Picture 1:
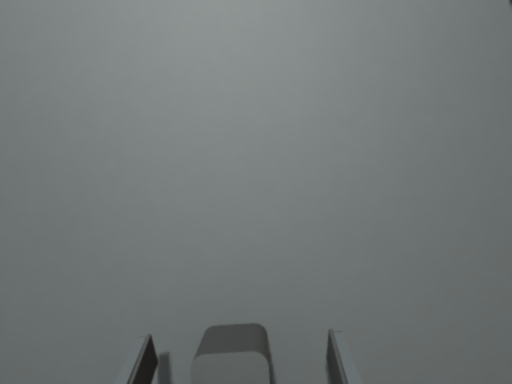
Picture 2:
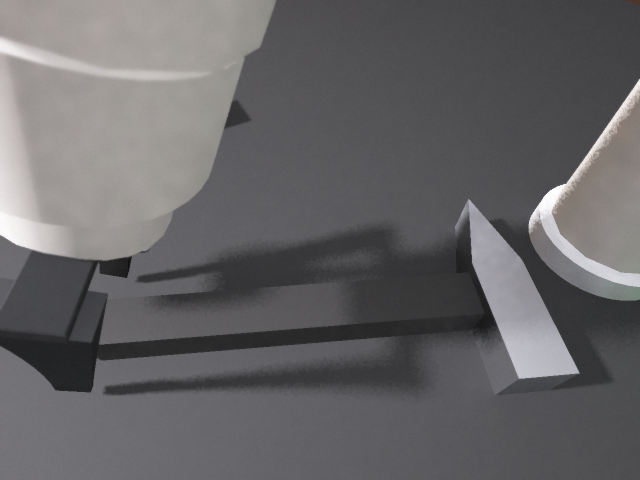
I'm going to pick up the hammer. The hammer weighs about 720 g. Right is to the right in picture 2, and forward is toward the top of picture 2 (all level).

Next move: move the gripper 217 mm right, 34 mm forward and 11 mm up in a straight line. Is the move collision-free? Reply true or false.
false
